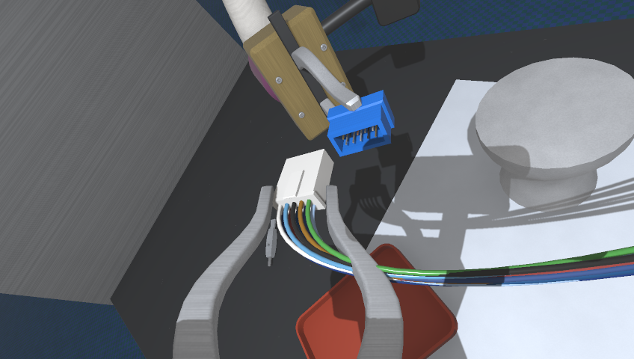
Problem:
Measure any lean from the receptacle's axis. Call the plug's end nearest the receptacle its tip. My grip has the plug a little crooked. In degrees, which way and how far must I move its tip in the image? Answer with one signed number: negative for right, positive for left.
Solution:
2°

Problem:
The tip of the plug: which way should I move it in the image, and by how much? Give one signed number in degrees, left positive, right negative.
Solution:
2°

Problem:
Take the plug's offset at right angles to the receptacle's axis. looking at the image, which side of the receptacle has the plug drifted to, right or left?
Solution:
left

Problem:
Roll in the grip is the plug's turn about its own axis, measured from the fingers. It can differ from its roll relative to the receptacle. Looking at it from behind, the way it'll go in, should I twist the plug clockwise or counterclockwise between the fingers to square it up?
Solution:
clockwise

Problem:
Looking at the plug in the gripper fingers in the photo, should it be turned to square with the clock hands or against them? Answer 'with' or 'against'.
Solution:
with

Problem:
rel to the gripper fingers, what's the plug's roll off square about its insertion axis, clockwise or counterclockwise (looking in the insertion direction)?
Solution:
counterclockwise

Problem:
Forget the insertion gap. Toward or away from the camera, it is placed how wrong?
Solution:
Too far away from the camera
